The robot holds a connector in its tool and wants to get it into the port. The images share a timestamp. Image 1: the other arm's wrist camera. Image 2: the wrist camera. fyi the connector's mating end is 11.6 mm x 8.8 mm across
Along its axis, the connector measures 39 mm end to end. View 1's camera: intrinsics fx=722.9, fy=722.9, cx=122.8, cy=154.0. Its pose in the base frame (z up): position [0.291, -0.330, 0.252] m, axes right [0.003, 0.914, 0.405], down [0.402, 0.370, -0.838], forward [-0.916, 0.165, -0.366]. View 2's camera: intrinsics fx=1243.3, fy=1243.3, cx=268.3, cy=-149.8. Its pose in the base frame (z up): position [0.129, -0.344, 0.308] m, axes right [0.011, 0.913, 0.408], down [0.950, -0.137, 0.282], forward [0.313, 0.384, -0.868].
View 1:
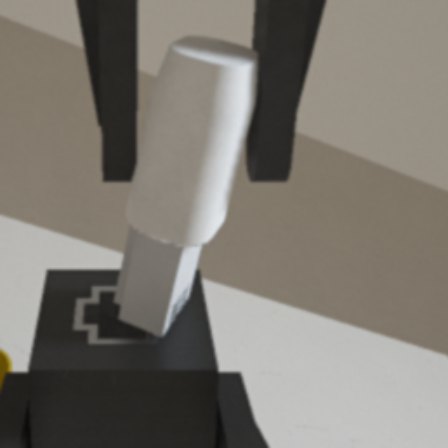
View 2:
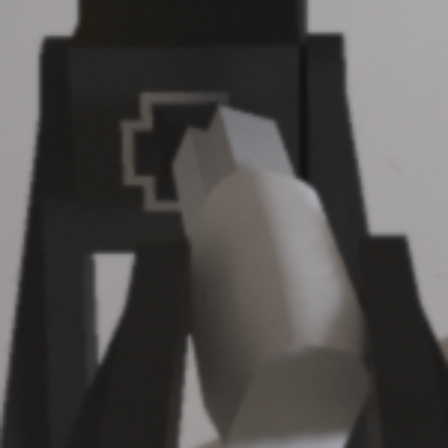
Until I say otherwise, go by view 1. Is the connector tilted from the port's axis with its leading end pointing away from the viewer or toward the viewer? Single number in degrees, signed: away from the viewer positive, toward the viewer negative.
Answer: +1
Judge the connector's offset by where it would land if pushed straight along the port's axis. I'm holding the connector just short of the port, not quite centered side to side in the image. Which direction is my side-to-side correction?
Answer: Leftward.
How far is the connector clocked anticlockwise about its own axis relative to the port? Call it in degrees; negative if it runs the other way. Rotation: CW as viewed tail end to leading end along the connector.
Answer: -23
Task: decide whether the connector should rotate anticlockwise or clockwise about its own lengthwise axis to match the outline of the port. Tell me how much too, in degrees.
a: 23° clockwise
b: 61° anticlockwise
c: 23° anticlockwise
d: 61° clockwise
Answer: c
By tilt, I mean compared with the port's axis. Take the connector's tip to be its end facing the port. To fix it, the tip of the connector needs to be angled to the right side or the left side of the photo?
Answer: It needs to be angled to the right side.
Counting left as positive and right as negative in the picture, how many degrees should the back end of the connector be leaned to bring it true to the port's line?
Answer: 10°
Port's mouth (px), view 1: (123, 313)
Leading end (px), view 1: (154, 308)
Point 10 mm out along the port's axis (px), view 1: (123, 253)
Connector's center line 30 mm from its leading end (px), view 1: (199, 117)
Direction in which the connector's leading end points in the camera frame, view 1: [-0.18, 0.91, 0.38]
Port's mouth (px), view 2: (186, 152)
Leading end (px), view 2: (226, 157)
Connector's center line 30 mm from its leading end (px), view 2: (277, 338)
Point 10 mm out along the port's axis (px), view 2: (180, 202)
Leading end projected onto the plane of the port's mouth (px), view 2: (227, 153)
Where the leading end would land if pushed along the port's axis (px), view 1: (154, 314)
